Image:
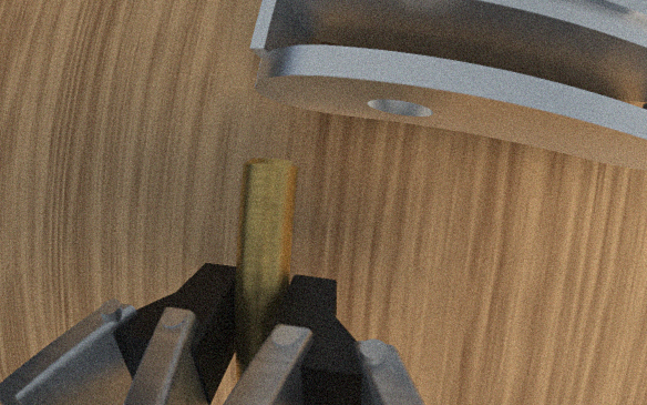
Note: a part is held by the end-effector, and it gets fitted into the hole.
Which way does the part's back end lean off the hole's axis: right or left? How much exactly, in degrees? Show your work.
Tip at (271, 160)
30 mm back along its center line: (261, 306)
If it were straight, that would be at (256, 305)
The difference has a component of 5.3 px right
At about 4.61 px/mm, that's 5.3 / 4.61 = 1.1 mm
Its back end leans asin(1.1 / 30) = 2° that way, so its tip points left
Final answer: Right, 2°
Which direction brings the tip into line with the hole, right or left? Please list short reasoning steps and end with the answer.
Tip at (271, 160), hole at (400, 108)
Gap along the axis ≈ 15.7 mm
Pushed straight in, it lands at (285, 85)
Its miss has a component of 118.1 px left
Scale that way ≈ 4.71 px/mm
Offset = 118.1 / 4.71 = 25.1 mm
Final answer: Right
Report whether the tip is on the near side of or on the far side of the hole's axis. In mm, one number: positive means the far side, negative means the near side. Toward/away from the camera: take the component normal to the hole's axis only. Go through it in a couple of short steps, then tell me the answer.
Tip at (271, 160), hole at (400, 108)
Gap along the axis ≈ 15.7 mm
Pushed straight in, it lands at (285, 85)
Its miss has a component of 6.5 px to the near side
Scale that way ≈ 1.03 px/mm
Offset = 6.5 / 1.03 = 6.3 mm
Final answer: -6.3
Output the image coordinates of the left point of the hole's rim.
(367, 102)
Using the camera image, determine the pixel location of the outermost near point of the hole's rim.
(406, 101)
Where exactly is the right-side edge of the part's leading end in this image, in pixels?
(293, 161)
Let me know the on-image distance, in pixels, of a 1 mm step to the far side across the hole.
1.1
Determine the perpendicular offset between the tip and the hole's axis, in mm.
25.8 mm
